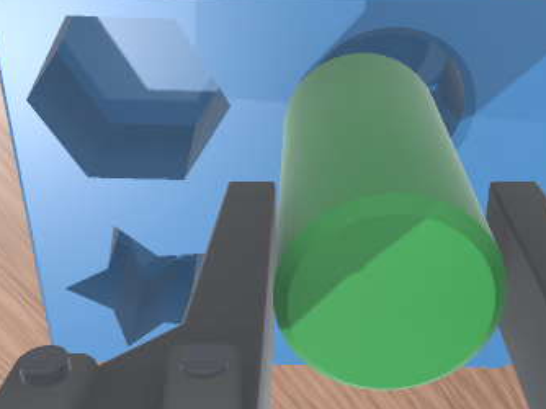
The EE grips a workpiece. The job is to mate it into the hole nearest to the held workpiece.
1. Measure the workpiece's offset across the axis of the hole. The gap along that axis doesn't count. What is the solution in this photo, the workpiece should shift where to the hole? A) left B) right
B
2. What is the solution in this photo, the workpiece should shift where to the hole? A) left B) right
B
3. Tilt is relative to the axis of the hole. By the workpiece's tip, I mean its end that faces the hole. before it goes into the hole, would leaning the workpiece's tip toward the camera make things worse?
no
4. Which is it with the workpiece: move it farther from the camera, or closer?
Move it closer to the camera, 1 mm.
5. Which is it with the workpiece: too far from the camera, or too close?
Too far from the camera, 1 mm.
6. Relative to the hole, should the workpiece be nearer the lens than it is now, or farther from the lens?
Nearer
